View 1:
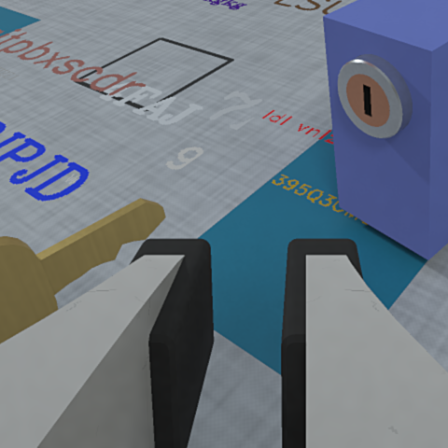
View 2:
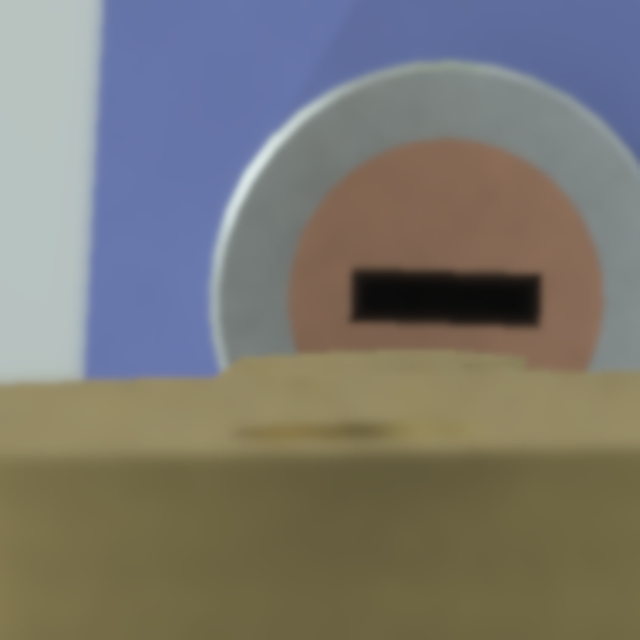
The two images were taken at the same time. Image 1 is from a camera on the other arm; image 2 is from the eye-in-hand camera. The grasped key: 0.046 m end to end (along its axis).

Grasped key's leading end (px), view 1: (161, 210)
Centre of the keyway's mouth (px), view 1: (367, 100)
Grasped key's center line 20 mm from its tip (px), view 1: (63, 265)
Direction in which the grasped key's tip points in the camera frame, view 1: [0.73, -0.40, 0.56]
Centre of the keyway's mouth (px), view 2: (446, 297)
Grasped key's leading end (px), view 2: (398, 390)
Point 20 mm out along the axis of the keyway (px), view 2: (458, 312)
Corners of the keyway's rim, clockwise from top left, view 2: (351, 266), (542, 273), (541, 328), (349, 322)
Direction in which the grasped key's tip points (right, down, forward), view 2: [-0.02, 0.16, 0.99]
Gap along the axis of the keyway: 58.5 mm
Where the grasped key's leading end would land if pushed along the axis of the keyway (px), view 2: (384, 317)
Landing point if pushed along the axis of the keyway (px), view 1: (364, 89)
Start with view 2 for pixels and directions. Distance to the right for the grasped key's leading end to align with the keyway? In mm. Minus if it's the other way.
2.8
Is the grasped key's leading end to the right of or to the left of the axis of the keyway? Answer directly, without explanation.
Left
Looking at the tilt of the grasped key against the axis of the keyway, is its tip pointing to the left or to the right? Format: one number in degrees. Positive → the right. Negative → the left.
2
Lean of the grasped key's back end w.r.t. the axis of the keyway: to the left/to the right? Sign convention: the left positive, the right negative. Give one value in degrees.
2
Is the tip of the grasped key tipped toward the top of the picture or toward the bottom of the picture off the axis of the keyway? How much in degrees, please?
0°
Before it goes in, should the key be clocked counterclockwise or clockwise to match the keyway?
clockwise
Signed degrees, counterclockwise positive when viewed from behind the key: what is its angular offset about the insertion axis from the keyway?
+3
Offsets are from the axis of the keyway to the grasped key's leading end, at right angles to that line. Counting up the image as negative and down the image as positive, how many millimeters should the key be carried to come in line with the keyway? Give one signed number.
-0.9 mm
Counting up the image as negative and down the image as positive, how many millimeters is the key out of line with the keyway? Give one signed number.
+0.9 mm
